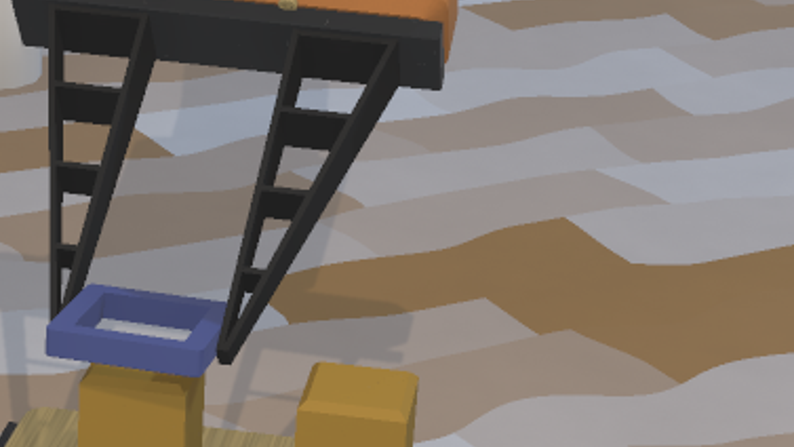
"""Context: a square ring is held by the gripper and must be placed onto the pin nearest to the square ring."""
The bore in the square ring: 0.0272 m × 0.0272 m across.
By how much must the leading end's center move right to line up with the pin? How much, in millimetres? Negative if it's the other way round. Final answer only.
1
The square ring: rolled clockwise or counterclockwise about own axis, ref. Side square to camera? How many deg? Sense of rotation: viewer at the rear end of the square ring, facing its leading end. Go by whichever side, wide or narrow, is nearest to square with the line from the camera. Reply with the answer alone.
clockwise, 14°
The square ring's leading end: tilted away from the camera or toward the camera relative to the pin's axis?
toward
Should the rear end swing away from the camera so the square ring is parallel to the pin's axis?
no
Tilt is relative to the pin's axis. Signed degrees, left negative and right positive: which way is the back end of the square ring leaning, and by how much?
+2°
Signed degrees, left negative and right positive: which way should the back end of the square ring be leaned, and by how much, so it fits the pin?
-2°
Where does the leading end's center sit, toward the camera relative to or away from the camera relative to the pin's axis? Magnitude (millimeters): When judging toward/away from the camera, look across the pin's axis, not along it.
away, 2 mm
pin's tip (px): [144, 360]
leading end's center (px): [141, 342]
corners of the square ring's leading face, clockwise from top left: [87, 308], [236, 329], [200, 378], [43, 356]
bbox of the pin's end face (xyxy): [89, 336, 197, 384]
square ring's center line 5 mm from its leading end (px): [143, 323]
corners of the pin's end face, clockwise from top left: [109, 336], [197, 347], [179, 384], [89, 373]
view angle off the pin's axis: 65°
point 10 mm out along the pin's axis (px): [145, 322]
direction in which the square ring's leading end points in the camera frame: [-0.06, 0.94, 0.34]
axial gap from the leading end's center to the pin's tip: 4 mm
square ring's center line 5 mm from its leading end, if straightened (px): [142, 323]
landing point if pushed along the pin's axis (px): [141, 357]
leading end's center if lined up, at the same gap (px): [144, 345]
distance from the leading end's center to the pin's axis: 2 mm
